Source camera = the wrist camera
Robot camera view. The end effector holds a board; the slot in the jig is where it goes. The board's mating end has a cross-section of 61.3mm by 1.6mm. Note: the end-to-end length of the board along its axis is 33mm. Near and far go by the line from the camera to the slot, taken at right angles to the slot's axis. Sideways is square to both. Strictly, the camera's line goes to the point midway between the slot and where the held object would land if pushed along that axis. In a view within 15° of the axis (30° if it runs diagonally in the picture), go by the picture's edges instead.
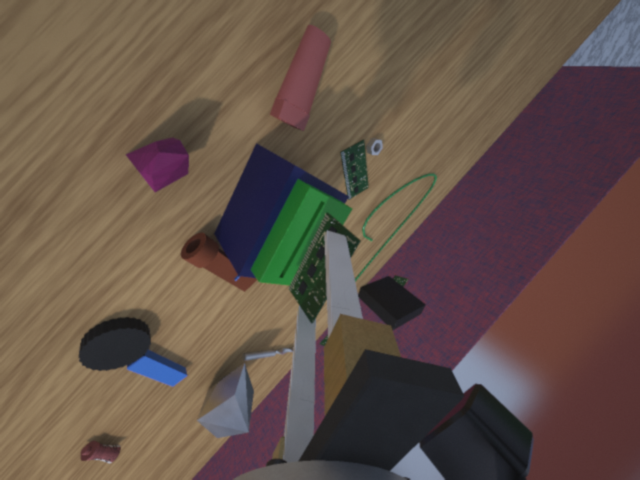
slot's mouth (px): (301, 241)
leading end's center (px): (306, 252)
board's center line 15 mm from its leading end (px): (318, 266)
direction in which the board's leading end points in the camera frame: [-0.52, -0.54, 0.66]
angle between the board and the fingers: 33 deg
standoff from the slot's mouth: 13.8 mm
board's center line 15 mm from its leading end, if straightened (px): (319, 265)
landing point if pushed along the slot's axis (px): (296, 242)
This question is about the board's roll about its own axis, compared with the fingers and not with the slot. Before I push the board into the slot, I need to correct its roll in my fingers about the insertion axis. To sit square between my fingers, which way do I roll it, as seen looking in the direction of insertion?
Counterclockwise
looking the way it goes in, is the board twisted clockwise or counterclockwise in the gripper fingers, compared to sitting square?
clockwise
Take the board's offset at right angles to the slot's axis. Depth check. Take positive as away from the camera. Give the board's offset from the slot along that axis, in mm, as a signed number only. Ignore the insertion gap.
-2.4
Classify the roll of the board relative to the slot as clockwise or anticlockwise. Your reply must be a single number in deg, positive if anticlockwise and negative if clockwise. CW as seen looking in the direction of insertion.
7
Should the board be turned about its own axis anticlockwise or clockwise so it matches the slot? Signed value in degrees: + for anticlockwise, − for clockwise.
-7
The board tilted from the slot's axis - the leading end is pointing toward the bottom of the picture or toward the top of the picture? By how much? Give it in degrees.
3 deg up
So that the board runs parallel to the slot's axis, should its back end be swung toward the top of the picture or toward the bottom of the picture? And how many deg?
3 deg up
